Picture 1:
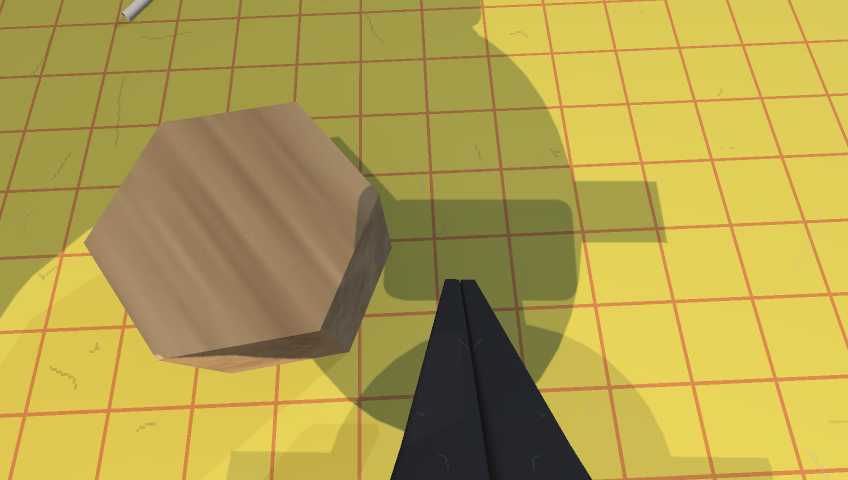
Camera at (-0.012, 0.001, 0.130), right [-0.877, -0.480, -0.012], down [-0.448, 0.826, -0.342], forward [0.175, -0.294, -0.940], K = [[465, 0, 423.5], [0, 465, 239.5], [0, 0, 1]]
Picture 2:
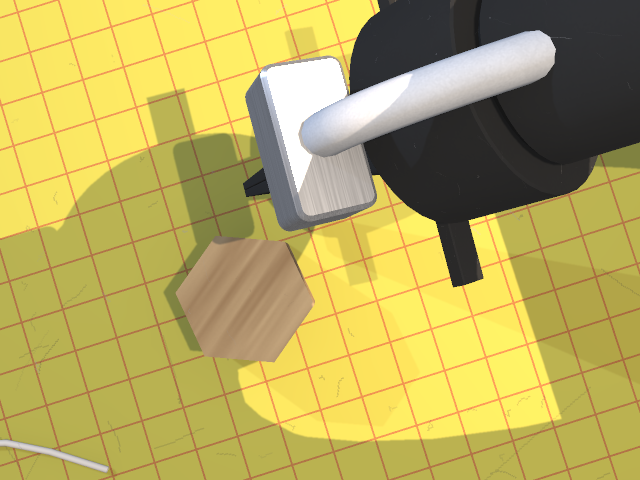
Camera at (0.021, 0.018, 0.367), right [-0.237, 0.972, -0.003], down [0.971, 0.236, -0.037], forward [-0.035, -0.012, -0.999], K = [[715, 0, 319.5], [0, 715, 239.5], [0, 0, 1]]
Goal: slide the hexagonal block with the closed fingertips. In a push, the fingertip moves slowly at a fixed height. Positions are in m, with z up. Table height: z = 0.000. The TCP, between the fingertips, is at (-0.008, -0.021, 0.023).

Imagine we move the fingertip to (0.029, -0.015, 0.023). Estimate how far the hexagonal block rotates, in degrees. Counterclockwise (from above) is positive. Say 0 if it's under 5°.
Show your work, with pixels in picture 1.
The push goes from (458, 308) to (311, 259).
In picture 1, it goes mostly left.
The center of mass is at (261, 245). Projected to the push's height, it's at (255, 239).
The push's line passes through the center of mass.
Pushing left, through the center of mass, slides it with almost no turn.
Answer: 0

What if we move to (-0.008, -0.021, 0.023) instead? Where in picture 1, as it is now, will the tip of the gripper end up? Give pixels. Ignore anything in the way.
(458, 309)

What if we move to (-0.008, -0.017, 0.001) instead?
(446, 339)
